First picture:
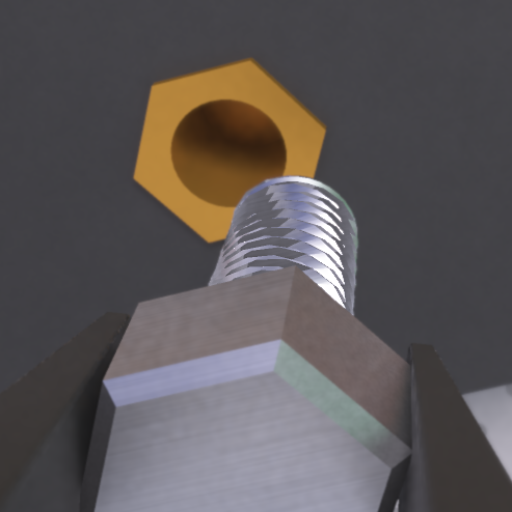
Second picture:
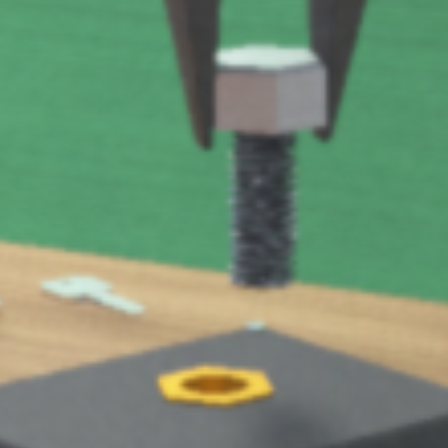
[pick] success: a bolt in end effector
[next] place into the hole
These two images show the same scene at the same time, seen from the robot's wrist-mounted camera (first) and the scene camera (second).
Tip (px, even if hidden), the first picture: [295, 231]
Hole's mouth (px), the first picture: [228, 154]
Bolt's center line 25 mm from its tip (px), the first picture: [273, 335]
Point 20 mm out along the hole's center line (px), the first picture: [205, 210]
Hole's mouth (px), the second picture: [214, 384]
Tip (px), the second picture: [262, 282]
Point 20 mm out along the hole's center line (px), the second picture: [215, 300]
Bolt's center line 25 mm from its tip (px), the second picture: [263, 173]
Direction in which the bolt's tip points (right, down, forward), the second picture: [0.00, 0.89, 0.45]
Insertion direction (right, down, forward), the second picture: [0.00, 0.89, 0.45]
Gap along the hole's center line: 23.3 mm
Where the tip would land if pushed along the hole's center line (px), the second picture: [261, 380]
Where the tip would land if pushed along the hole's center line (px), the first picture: [309, 163]

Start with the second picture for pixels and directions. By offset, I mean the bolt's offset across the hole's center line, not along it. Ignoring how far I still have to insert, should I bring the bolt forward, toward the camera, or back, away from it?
I should bring it forward.

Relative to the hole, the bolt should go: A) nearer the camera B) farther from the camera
A

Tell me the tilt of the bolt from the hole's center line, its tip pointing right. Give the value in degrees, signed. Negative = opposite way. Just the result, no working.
0
